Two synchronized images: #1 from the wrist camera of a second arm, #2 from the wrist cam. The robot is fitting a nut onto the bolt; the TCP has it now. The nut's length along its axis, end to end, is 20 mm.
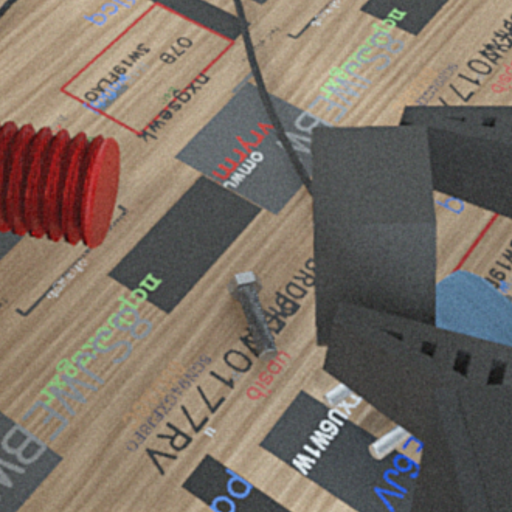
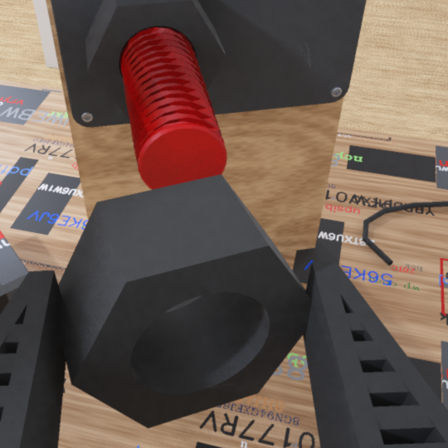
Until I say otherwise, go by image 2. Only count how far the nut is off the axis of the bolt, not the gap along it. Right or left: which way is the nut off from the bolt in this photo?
It's off to the left.

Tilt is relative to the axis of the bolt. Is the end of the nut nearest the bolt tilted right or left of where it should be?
left

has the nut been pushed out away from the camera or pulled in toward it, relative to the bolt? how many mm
pulled in toward the camera, 10 mm

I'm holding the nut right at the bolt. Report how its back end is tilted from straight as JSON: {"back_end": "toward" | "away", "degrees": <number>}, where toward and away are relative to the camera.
{"back_end": "toward", "degrees": 2.9}

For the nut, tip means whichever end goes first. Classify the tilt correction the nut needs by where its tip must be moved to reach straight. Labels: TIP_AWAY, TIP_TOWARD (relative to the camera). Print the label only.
TIP_TOWARD
